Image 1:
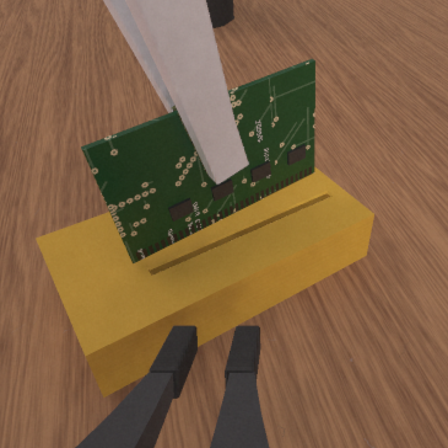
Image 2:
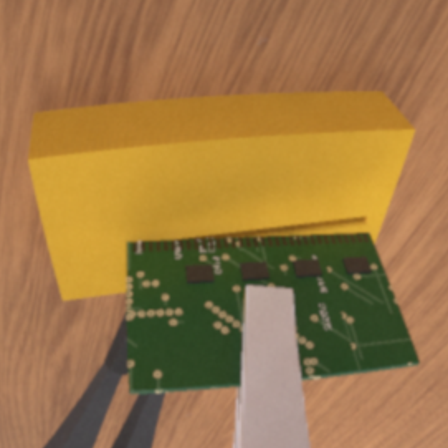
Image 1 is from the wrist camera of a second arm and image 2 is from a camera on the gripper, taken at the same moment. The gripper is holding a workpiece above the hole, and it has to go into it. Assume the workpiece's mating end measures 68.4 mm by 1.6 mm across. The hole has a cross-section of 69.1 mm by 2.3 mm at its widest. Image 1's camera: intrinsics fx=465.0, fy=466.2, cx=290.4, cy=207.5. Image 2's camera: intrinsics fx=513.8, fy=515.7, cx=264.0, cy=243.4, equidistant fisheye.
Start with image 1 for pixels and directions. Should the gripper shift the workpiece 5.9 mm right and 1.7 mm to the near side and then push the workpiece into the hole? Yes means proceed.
No. Tilt the workpiece's back end 4° right and 5° to the far side, pivoting on its leading end. Then make that move, and slide it straight in.
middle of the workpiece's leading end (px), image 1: (230, 213)
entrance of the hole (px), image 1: (249, 228)
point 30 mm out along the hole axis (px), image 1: (246, 153)
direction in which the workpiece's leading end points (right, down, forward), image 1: [0.03, 0.70, 0.71]
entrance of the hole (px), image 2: (261, 233)
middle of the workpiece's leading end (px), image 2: (253, 238)
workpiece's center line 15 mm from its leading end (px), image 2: (262, 281)
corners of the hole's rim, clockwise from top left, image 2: (143, 245), (366, 217), (364, 223), (143, 250)
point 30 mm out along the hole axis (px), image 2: (294, 316)
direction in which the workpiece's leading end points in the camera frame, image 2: [-0.17, -0.74, 0.65]
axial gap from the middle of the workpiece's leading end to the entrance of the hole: 5.5 mm
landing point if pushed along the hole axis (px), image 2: (247, 224)
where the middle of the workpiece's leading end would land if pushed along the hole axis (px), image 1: (231, 225)
